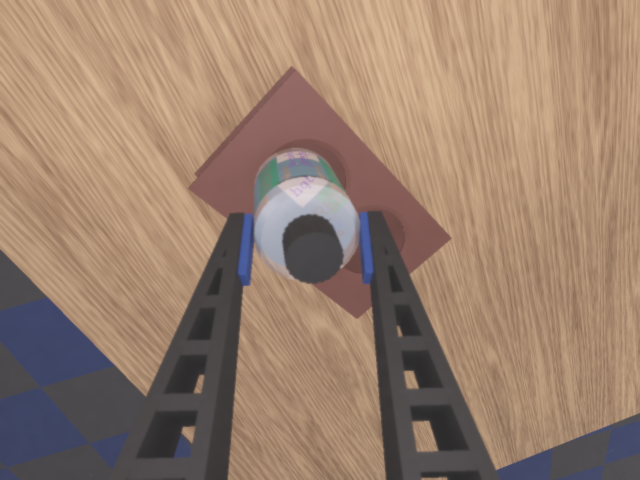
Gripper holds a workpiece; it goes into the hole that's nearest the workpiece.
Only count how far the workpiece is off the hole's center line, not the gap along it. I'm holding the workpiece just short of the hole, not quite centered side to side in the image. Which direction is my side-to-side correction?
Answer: Rightward.
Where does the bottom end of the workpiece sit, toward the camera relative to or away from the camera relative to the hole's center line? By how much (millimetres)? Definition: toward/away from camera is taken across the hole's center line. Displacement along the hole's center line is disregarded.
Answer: Toward, 1.3 mm
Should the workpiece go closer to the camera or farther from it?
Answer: Farther
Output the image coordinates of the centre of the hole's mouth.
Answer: (306, 185)
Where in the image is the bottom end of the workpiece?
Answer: (295, 187)
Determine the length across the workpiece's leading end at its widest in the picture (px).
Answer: 71 px
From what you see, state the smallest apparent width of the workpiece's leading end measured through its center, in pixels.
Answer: 67 px
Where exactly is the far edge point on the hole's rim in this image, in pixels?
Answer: (316, 220)
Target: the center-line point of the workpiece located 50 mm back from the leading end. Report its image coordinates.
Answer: (311, 246)
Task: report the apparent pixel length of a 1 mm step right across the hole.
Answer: 2.5
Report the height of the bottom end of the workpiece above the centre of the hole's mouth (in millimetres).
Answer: 2.4 mm
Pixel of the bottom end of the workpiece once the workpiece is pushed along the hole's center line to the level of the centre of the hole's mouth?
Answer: (294, 185)
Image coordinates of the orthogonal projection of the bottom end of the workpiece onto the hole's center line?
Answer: (306, 187)
